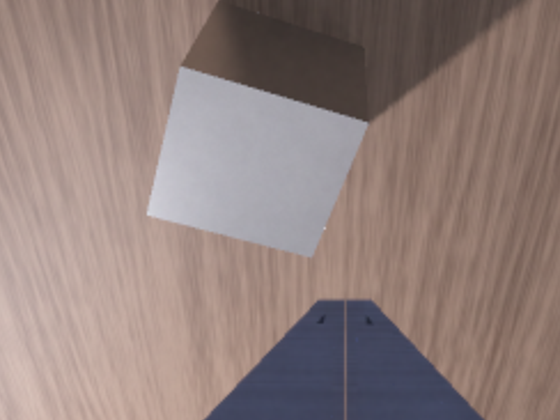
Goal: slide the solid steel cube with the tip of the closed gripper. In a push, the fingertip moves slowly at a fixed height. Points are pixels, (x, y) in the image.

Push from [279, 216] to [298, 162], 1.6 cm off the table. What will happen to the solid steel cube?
It slides, and turns counterclockwise by about 20° (seen from above).
